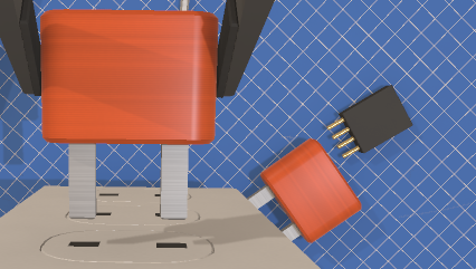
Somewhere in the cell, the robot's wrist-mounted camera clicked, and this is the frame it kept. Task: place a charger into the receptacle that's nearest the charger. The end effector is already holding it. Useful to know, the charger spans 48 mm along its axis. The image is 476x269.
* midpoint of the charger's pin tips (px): (128, 218)
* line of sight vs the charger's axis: 79°
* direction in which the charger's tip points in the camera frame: [-0.01, 0.99, 0.17]
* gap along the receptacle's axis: 7.4 mm
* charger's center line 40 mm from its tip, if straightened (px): (129, 49)
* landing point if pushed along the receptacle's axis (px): (127, 247)
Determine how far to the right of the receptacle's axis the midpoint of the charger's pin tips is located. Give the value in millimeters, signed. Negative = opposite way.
0.0
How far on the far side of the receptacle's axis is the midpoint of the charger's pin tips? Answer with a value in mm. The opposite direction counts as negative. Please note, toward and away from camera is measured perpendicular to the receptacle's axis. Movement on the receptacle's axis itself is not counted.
-3.2
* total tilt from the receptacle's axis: 0°
